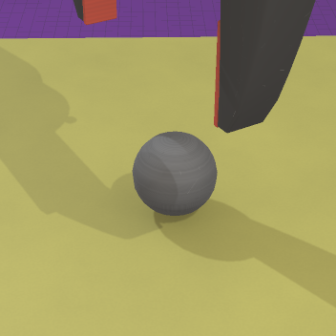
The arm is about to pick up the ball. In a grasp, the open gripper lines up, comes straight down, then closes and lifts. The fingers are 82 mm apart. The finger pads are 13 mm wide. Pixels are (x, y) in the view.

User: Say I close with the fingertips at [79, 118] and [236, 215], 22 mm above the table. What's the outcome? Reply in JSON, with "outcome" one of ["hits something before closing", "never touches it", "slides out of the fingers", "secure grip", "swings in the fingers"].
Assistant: {"outcome": "slides out of the fingers"}
